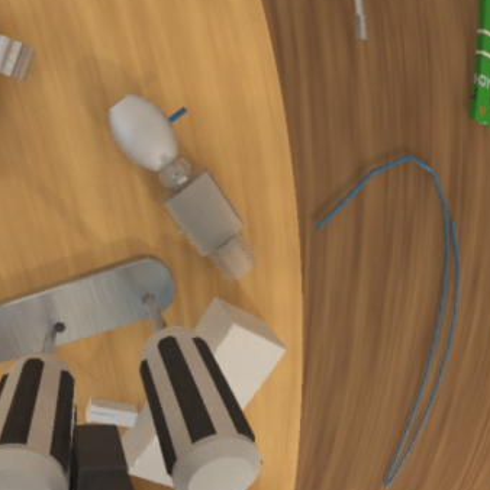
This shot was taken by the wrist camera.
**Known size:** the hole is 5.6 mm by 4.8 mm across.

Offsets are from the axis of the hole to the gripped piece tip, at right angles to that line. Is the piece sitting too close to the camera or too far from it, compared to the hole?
Too far

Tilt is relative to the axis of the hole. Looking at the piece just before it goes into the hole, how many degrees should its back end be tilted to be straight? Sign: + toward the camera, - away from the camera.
-10°

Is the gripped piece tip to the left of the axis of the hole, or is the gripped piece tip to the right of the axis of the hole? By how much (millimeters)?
left, 3.5 mm

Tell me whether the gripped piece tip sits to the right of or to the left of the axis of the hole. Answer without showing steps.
left

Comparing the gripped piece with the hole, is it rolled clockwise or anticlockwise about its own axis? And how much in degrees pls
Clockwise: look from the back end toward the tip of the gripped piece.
Unclear from this view: somewhere between 34 degrees clockwise and 1 degree clockwise. I'd look again from closer, or from another side.
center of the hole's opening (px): (59, 327)
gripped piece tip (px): (51, 334)
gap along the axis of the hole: 3.7 mm
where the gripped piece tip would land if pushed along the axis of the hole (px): (51, 329)
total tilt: 11 degrees
